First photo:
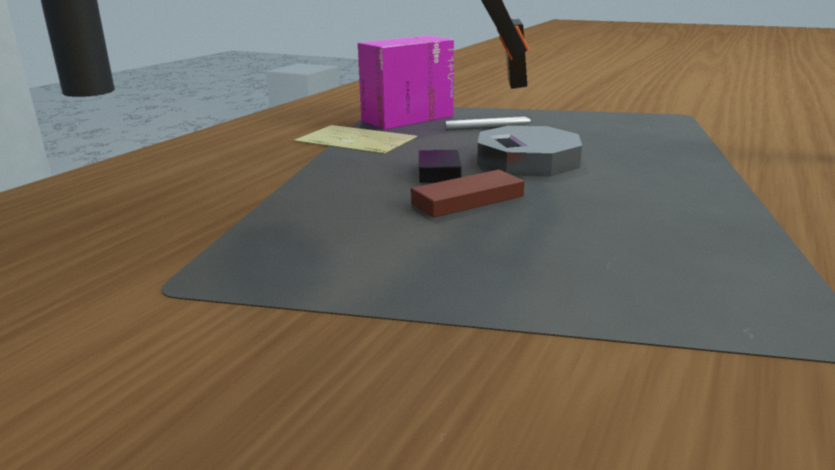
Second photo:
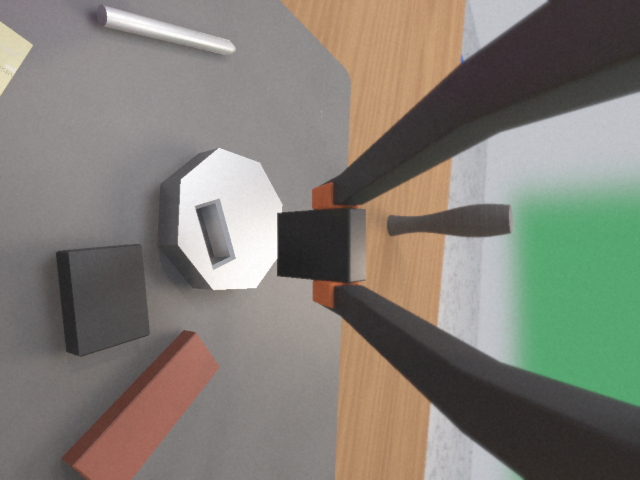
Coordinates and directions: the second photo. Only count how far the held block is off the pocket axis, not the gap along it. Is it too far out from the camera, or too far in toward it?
Too far out from the camera, 4 mm.
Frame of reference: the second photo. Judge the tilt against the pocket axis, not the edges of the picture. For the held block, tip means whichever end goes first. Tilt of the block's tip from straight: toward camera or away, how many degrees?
Away, 7°
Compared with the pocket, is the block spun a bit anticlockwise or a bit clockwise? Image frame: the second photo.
clockwise
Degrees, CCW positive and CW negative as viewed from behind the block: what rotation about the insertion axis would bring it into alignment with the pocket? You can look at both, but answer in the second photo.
18°
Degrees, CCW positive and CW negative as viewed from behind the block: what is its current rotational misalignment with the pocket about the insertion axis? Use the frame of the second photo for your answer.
-18°
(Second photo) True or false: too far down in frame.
True
